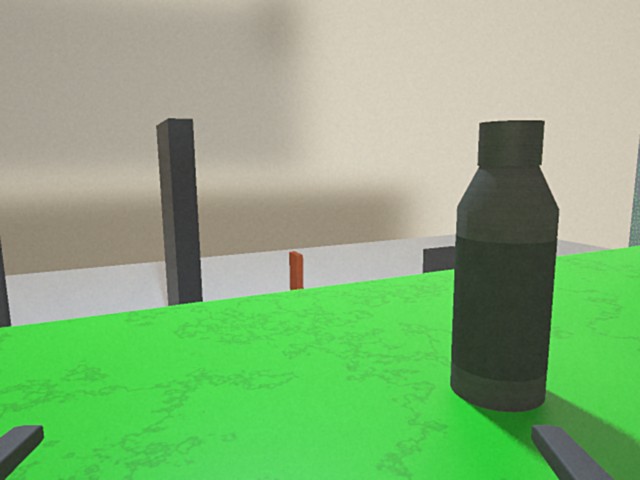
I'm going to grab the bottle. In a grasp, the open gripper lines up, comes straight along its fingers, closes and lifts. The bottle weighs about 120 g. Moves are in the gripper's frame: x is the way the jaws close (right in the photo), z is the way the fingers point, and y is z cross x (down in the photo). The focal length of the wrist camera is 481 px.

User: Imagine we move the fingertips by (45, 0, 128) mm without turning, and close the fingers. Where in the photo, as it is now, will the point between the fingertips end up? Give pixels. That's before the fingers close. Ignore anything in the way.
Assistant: (403, 281)

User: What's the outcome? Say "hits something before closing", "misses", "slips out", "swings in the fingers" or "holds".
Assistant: hits something before closing

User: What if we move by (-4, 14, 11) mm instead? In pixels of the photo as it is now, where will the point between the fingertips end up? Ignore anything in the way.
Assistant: (272, 457)

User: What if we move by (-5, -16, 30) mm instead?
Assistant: (275, 316)
